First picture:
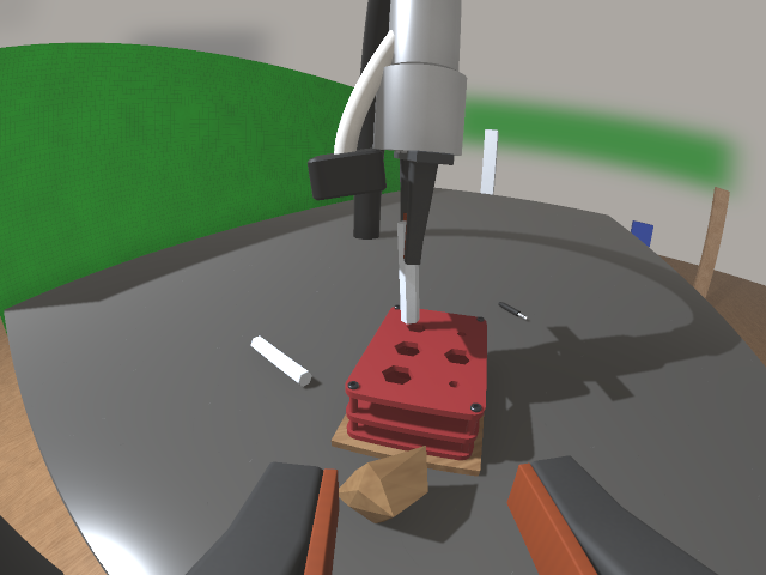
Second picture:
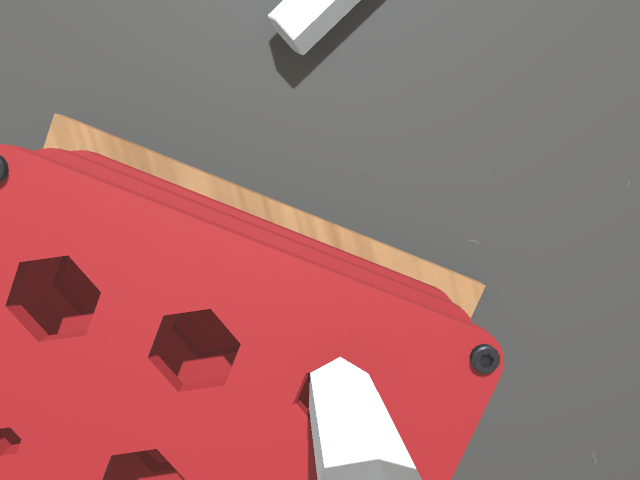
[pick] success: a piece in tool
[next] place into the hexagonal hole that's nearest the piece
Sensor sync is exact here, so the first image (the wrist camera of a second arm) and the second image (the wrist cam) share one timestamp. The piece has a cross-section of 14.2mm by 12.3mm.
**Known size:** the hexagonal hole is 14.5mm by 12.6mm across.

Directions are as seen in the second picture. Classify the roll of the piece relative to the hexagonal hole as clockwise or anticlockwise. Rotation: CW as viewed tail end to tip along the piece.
anticlockwise

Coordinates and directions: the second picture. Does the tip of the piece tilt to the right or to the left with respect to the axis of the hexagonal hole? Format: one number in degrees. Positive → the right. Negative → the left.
-3

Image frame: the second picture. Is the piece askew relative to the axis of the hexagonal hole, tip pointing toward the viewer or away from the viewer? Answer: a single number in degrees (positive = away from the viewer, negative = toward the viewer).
4

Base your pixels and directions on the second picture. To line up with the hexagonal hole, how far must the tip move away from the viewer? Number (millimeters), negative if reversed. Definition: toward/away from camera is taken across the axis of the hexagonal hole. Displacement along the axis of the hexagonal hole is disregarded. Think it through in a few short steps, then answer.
The second picture: tip at (338, 389), hexagonal hole at (328, 400)
The first picture: tip at (410, 320), hexagonal hole at (416, 327)
Let g be the gap along the axis, d the offset away from the second picture's camera, and s the offset to the right in the second picture
s ≈ 2.5 mm
In the second picture it looks -1.9 mm out along the axis: 0.46 g + 0.89 d - 0.02 s = -1.9
In the first picture it looks 5.0 mm out along the axis: 0.88 g + 0.17 d + 0.45 s = 5.0
Solving: g = 5.3 mm, d = -4.8 mm
Answer: 4.8
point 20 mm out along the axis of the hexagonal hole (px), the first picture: (418, 303)
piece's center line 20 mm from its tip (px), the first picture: (409, 296)
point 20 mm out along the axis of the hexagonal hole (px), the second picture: (333, 452)
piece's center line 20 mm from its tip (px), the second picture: (351, 433)
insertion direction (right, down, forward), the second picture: [-0.03, -0.15, 0.99]
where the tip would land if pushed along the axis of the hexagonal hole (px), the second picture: (336, 378)
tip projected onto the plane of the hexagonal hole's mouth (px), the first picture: (409, 326)

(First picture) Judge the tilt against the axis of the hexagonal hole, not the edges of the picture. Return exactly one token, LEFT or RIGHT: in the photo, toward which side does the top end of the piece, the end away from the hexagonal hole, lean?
LEFT
